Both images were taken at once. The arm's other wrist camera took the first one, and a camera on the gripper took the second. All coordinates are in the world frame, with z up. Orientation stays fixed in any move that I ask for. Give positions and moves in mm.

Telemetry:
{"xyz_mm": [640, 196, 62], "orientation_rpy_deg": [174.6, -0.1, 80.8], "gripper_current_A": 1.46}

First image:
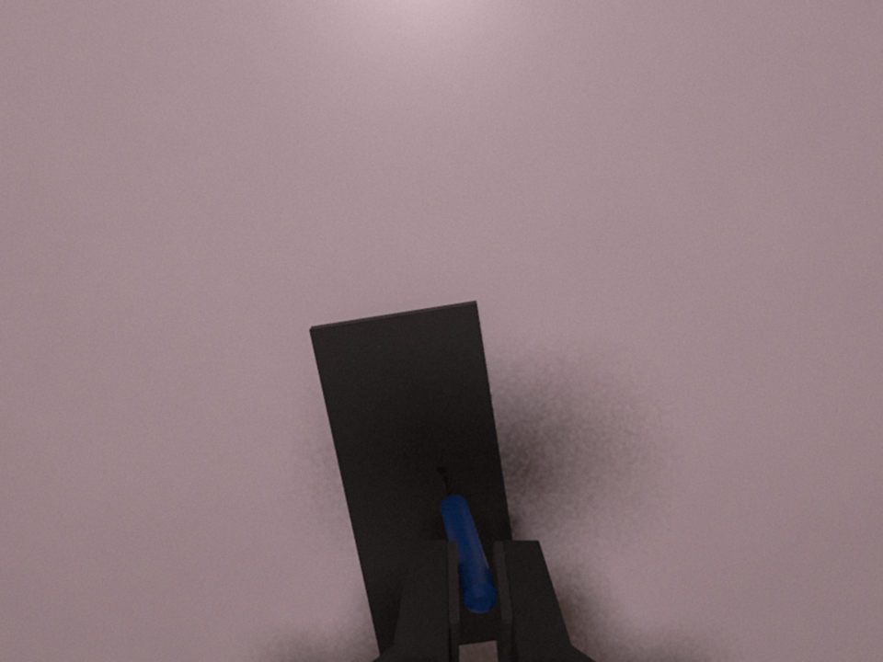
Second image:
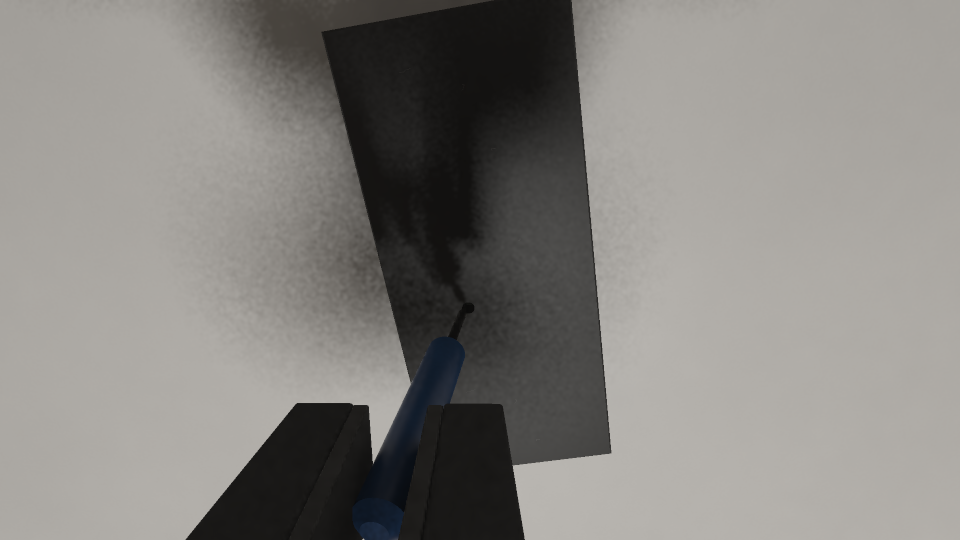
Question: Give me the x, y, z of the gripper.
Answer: [640, 196, 62]

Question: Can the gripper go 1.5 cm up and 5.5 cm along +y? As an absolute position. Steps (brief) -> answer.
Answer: Now at [640, 196, 62]
Move by [0, 55, 15]
x: 640 + 0 = 640
y: 196 + 55 = 251
z: 62 + 15 = 77
=> [640, 251, 77]

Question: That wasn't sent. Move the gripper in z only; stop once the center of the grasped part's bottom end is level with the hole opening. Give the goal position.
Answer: [640, 196, 61]
